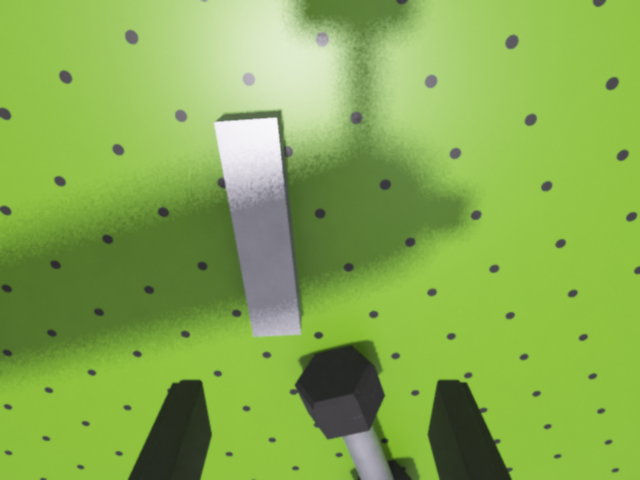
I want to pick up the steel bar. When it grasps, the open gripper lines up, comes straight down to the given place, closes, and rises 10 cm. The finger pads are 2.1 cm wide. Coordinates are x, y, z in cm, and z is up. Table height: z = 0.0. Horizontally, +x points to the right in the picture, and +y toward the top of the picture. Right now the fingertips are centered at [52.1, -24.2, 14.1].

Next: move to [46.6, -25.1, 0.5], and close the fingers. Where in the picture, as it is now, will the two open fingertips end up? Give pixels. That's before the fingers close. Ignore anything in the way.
[172, 230] and [283, 230]

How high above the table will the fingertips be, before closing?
0.5 cm

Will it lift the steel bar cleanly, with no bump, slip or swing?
No
